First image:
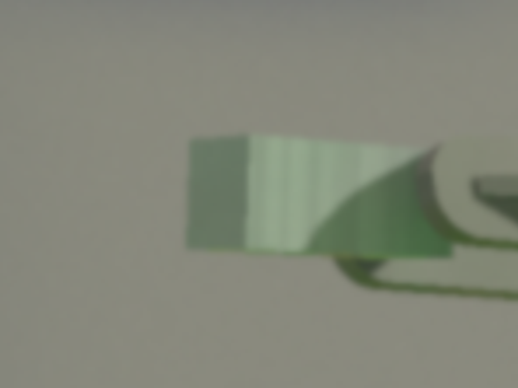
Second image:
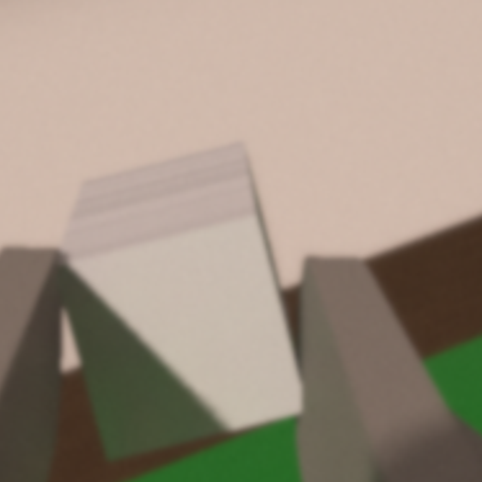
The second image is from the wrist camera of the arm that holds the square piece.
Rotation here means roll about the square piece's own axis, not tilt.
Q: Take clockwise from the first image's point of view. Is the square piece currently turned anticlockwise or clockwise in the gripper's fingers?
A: Clockwise
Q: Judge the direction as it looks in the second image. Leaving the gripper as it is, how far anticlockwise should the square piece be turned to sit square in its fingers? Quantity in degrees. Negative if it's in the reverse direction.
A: -16
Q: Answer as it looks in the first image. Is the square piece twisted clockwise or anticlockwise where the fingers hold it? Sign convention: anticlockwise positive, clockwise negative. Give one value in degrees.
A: -16
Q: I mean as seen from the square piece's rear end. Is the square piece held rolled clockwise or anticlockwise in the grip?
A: Anticlockwise
